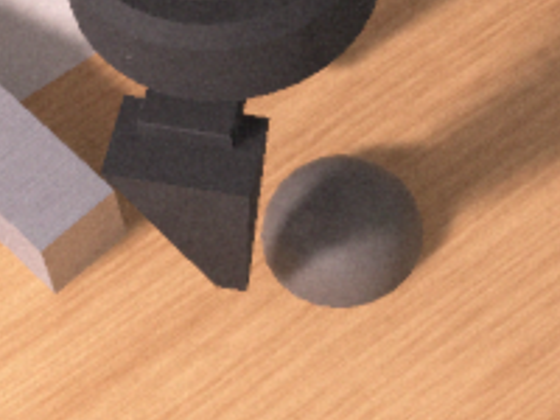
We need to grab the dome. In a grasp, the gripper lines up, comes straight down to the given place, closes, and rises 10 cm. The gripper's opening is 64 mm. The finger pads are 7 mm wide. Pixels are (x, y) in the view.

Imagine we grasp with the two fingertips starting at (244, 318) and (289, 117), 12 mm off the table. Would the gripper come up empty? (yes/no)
yes
